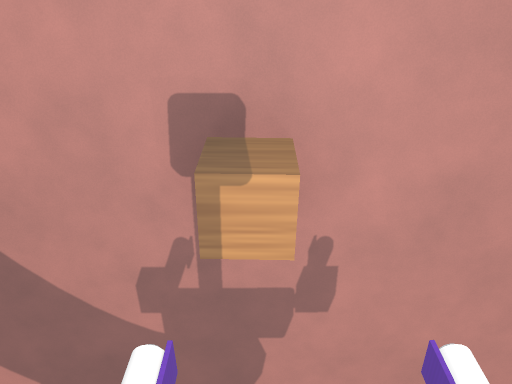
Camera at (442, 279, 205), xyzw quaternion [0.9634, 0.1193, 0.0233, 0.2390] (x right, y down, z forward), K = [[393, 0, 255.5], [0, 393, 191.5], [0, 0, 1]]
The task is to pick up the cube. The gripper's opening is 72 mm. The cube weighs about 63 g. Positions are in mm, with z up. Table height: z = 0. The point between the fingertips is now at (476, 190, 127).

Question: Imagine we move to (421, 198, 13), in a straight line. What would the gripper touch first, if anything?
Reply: The cube

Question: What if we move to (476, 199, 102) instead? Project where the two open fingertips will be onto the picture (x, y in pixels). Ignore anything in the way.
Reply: (193, 278) and (409, 277)
